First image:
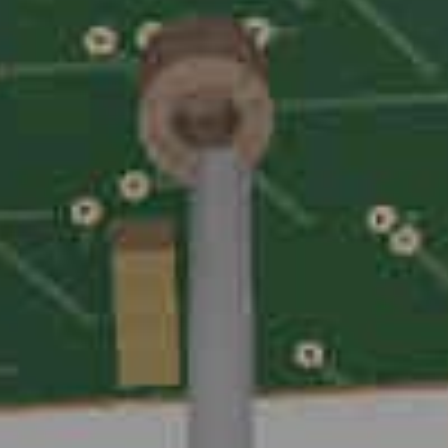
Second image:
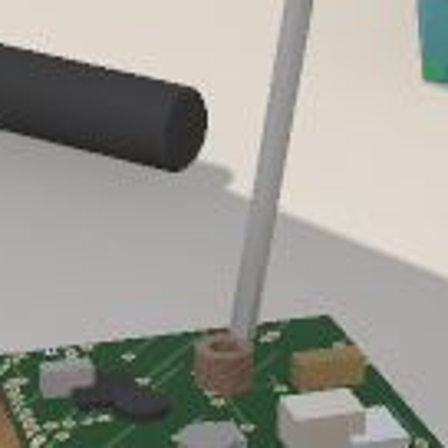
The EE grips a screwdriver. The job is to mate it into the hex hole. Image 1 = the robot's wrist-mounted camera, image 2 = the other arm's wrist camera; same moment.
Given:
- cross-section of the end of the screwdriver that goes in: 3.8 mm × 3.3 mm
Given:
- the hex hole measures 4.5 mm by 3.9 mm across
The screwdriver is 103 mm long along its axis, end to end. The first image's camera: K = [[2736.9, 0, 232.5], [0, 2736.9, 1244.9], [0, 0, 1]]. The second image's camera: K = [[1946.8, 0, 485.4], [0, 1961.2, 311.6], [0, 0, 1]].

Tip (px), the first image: (221, 170)
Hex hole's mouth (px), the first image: (206, 121)
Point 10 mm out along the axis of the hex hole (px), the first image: (214, 205)
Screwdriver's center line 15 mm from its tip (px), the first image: (220, 328)
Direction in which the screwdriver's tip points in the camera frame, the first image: [0.00, -0.84, 0.54]
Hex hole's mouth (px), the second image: (224, 345)
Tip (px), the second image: (241, 335)
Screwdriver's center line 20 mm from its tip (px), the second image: (263, 206)
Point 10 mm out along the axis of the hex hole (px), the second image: (225, 280)
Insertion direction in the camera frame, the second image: [-0.07, 0.91, 0.40]
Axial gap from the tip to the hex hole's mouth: 0.9 mm
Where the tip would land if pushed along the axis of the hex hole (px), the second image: (241, 341)
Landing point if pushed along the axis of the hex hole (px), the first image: (220, 163)

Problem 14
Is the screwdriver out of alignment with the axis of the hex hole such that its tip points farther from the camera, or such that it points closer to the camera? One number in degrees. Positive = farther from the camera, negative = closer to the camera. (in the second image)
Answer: 1

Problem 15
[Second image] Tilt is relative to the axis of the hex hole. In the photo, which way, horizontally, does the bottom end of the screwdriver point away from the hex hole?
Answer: Left

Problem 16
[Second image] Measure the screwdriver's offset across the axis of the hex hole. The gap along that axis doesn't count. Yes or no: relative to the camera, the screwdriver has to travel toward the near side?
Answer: Yes

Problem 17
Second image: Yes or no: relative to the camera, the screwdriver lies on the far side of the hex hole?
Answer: Yes

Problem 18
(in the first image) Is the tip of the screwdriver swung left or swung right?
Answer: It's swung right.

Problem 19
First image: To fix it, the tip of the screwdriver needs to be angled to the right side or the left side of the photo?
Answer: It needs to be angled to the left side.
